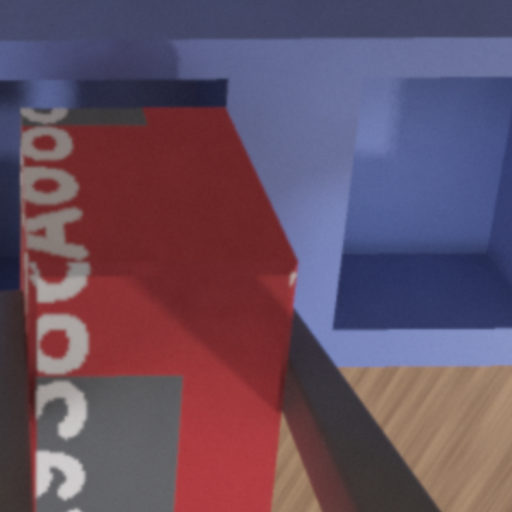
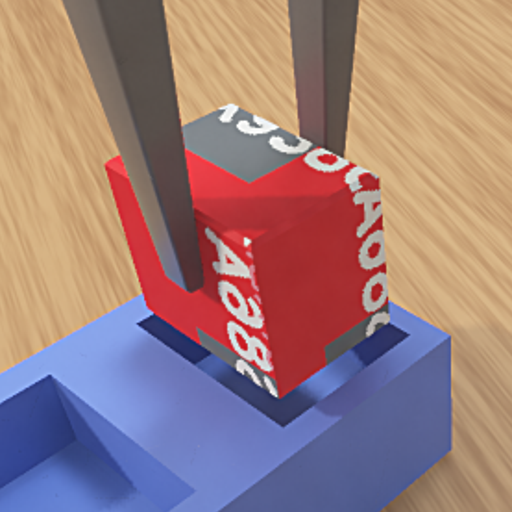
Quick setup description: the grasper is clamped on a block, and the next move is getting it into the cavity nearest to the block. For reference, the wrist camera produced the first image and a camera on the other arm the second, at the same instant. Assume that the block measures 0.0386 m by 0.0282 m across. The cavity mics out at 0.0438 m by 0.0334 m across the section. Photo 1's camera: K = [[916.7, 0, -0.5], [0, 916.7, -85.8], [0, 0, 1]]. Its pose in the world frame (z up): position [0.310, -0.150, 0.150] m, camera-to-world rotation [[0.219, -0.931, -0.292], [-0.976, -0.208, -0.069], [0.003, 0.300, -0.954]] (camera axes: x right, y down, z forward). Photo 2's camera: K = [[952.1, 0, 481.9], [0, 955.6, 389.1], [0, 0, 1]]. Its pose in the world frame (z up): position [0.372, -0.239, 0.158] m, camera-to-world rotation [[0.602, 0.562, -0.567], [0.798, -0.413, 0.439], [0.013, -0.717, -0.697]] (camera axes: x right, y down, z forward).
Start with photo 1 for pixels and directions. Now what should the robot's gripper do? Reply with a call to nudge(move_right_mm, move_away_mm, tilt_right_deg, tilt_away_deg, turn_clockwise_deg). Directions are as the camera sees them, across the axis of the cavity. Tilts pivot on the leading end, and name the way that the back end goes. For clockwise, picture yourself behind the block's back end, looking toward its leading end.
nudge(-1.3, 0.7, 0, 0, 0)
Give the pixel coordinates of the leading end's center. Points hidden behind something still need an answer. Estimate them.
[117, 223]
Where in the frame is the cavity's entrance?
[106, 211]
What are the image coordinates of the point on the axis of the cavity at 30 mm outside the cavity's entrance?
[135, 367]
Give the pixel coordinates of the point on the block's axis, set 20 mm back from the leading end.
[138, 324]
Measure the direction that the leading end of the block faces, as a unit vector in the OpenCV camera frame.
[0.00, -0.30, 0.95]
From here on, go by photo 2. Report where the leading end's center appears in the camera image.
[268, 318]
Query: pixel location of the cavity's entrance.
[272, 329]
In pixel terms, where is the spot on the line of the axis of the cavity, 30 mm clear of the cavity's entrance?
[248, 200]
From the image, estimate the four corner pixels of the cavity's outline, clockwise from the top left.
[135, 324], [264, 249], [410, 335], [283, 427]
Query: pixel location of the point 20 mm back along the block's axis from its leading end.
[252, 233]
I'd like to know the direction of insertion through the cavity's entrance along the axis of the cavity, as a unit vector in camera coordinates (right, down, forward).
[-0.01, 0.72, 0.70]
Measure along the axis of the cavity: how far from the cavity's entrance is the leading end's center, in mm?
4.1 mm
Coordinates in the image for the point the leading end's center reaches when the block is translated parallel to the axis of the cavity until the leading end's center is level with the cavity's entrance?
[271, 334]
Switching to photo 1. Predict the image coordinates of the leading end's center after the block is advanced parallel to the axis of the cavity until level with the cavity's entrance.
[114, 206]
